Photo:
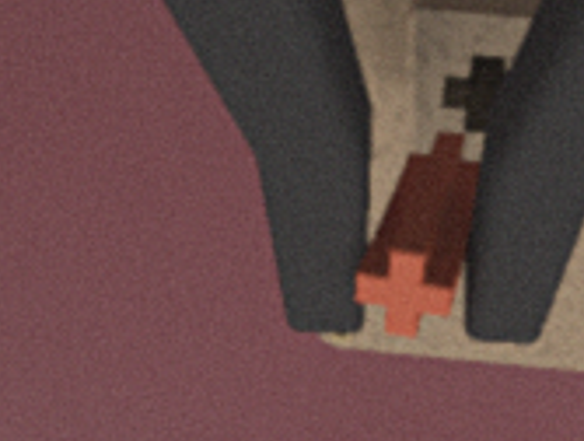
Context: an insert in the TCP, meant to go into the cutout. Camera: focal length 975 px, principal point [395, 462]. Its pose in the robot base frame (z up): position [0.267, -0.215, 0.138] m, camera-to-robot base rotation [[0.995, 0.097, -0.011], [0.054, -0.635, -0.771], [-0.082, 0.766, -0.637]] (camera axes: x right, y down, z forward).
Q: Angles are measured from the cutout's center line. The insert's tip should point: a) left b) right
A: a
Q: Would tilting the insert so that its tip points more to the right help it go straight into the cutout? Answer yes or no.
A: no
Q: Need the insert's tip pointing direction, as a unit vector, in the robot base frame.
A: [0.12, -0.16, -0.98]
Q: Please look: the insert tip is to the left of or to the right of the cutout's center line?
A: left
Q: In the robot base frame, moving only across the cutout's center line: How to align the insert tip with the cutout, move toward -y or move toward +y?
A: +y
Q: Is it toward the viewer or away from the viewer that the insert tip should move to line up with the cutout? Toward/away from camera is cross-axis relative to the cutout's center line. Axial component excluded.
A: toward
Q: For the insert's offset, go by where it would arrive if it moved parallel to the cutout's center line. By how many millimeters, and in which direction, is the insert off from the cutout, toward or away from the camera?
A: 1.7 mm away from the camera
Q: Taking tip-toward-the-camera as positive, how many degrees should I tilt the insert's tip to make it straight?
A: 9.7 degrees
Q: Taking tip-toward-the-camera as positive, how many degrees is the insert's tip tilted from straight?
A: -9.7 degrees
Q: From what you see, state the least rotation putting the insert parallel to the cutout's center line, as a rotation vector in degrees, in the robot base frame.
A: [9, 7, 0]
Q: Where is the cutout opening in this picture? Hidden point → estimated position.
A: [484, 95]
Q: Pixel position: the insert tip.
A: [447, 169]
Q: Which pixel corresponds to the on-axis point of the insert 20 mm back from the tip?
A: [420, 246]
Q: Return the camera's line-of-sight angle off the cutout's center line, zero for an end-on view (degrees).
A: 29.6
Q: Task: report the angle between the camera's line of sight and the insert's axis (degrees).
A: 24.8
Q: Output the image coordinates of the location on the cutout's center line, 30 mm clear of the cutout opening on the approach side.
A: [478, 238]
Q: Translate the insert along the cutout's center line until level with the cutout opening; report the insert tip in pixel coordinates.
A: [453, 106]
